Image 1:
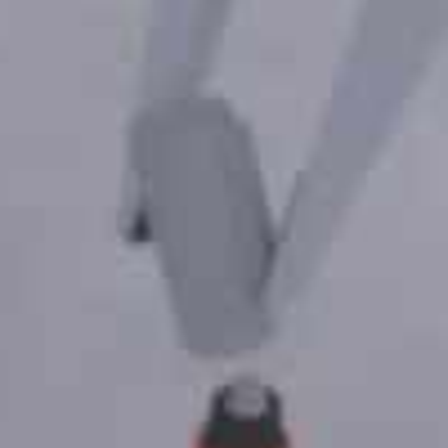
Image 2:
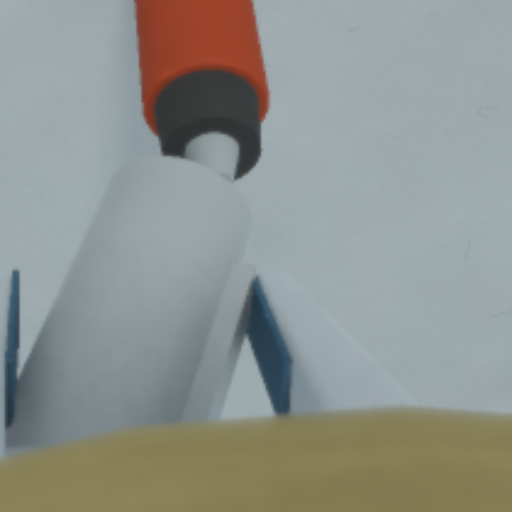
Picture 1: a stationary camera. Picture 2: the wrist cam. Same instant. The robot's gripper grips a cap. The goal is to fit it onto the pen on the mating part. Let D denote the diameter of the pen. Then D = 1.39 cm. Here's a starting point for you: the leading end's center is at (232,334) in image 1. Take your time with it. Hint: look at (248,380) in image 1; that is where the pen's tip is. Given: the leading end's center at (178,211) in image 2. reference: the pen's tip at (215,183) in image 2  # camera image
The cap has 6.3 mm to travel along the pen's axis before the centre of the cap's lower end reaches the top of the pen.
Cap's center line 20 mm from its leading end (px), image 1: (206,231)
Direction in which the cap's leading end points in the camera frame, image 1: [0.28, 0.85, 0.44]
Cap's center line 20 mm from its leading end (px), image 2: (128,339)
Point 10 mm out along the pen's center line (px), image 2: (223,245)
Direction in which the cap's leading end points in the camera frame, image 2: [0.34, -0.64, 0.69]
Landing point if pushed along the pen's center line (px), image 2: (175,173)
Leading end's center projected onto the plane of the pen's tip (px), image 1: (230,363)

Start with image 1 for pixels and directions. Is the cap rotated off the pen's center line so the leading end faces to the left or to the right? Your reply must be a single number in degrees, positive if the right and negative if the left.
16

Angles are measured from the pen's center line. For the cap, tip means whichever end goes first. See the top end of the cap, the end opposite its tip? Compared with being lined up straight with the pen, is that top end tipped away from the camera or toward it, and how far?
Away from the camera, 11 degrees.

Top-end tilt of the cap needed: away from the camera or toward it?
The top end needs tilting 11° toward the camera.

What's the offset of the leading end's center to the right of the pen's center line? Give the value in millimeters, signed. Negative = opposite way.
-3.4

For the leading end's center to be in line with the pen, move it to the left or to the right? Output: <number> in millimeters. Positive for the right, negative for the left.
3.4

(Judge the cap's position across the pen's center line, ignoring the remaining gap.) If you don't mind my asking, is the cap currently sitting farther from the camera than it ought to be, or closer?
farther
